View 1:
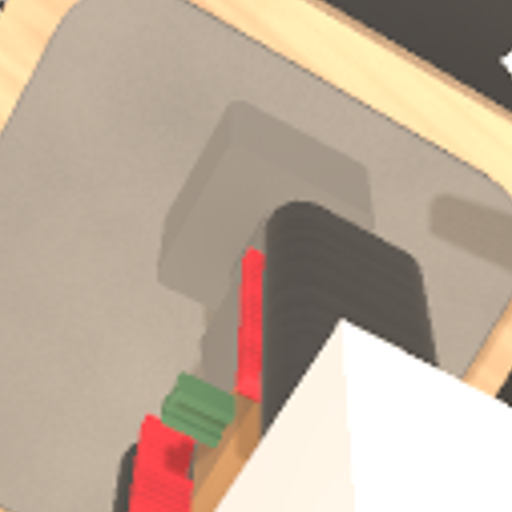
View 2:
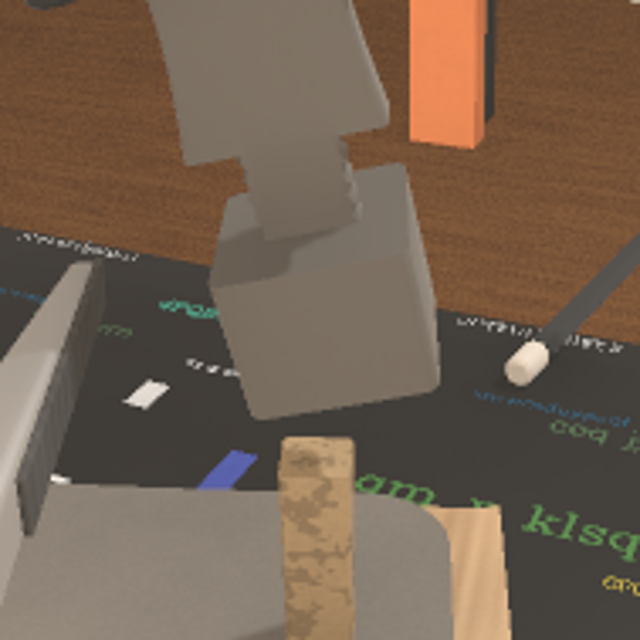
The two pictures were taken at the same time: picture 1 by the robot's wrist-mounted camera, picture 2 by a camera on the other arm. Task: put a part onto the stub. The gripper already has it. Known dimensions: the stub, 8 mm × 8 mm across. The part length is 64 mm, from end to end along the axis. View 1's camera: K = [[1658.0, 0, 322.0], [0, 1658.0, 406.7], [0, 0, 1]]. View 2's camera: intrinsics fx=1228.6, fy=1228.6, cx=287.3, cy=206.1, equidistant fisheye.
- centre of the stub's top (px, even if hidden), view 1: (239, 197)
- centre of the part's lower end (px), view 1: (265, 197)
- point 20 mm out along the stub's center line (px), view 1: (240, 225)
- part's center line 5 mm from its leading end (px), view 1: (265, 212)
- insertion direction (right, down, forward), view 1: [-0.05, -0.29, 0.95]
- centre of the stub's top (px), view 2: (316, 457)
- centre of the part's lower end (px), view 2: (347, 353)
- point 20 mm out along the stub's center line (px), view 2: (311, 300)
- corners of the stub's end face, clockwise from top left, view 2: (284, 437), (353, 438), (350, 478), (277, 477)
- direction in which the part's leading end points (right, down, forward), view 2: [0.24, 0.87, 0.44]
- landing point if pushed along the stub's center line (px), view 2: (349, 465)
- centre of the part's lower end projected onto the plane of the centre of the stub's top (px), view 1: (263, 178)
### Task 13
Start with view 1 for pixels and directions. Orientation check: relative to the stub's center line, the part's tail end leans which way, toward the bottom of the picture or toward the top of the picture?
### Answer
down
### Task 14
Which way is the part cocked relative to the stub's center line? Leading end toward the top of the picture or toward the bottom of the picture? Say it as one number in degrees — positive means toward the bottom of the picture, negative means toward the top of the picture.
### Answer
-12
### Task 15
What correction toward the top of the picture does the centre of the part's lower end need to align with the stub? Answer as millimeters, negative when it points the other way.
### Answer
-2.5
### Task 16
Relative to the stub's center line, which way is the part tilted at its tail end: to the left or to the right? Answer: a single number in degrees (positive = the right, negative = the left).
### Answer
-2
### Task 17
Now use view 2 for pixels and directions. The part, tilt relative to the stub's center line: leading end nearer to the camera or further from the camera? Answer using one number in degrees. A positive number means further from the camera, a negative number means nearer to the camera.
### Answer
4
